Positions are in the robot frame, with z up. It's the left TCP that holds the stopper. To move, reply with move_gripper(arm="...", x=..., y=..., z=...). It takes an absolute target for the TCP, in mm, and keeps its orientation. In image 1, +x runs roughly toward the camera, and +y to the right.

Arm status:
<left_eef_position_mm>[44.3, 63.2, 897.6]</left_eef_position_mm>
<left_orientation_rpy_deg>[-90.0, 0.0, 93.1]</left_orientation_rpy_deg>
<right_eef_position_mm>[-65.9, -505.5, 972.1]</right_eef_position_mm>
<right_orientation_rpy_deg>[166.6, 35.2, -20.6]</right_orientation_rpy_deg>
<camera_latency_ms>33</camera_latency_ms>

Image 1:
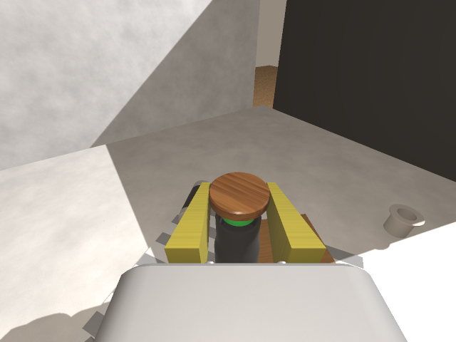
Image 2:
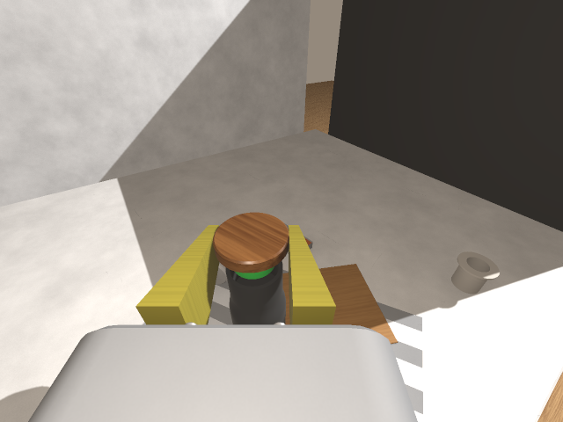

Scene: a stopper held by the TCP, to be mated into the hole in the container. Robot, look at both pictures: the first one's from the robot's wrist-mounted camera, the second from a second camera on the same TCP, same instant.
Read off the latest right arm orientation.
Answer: [166.6, 35.2, -20.6]
